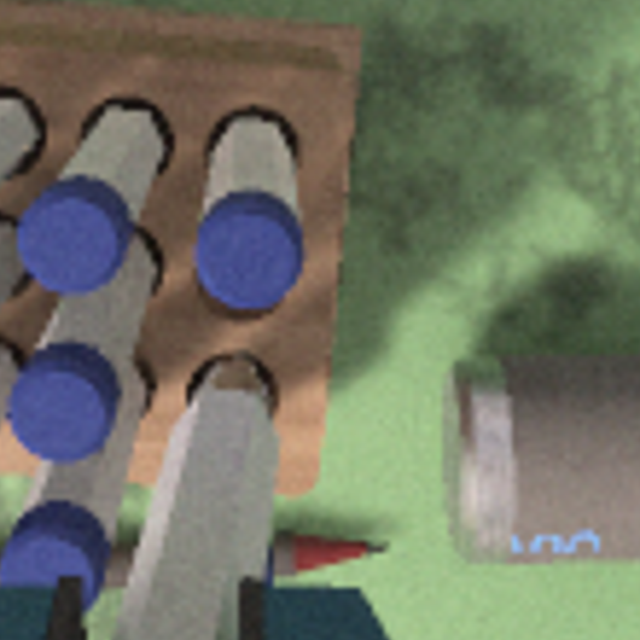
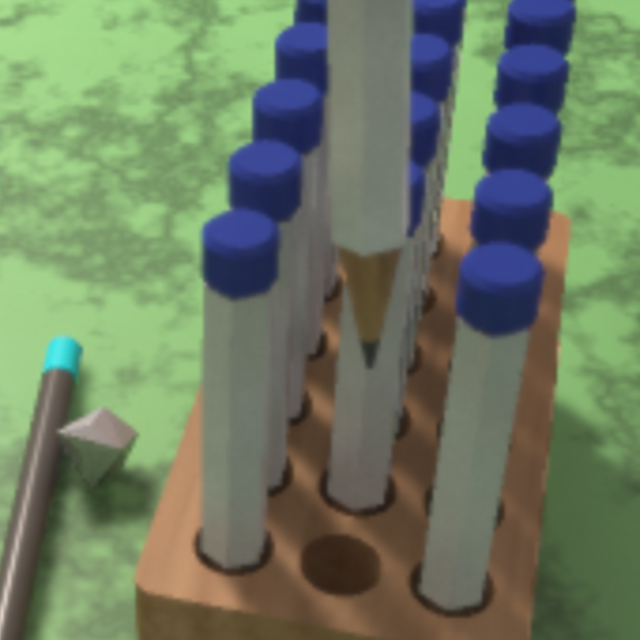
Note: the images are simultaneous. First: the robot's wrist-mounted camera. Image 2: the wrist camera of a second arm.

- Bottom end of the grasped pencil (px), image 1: (243, 353)
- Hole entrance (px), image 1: (242, 276)
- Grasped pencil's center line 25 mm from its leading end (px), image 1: (225, 443)
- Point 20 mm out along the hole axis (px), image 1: (240, 313)
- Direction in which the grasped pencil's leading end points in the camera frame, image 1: [0.07, -0.24, 0.97]
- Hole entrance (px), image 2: (340, 564)
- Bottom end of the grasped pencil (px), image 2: (369, 366)
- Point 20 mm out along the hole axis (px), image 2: (348, 478)
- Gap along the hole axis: 43.8 mm
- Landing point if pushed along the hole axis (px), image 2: (350, 568)
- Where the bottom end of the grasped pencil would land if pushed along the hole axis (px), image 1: (247, 265)
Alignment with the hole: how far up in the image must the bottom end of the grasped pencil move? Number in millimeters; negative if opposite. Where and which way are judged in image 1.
-1.6
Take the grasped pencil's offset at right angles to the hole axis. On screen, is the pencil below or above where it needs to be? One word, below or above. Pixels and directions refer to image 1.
above
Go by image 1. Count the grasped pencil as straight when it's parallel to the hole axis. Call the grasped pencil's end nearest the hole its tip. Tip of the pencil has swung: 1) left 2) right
2
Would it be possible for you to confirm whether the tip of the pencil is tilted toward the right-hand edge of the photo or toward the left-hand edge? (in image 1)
It is tilted toward the right-hand edge.
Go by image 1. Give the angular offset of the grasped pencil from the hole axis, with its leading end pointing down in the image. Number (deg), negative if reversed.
-4
